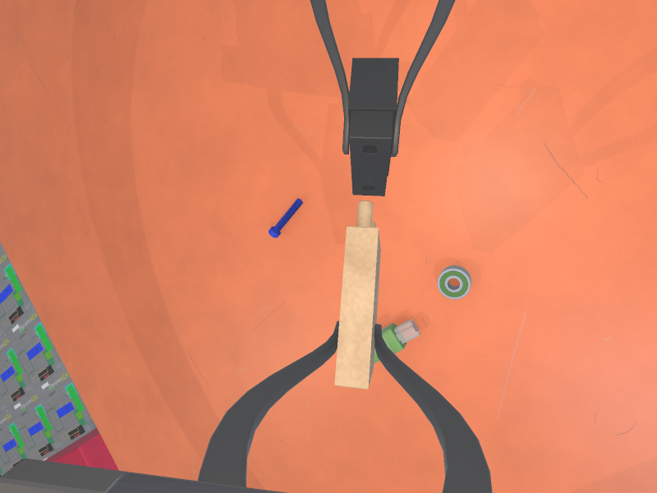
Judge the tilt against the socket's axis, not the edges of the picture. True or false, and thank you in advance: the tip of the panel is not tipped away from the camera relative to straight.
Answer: True
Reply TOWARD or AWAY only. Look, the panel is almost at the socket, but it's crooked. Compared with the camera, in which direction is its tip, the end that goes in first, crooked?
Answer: TOWARD
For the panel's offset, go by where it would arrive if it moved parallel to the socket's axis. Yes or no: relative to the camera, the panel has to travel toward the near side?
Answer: Yes
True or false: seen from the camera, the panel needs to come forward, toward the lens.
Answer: True
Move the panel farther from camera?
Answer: No
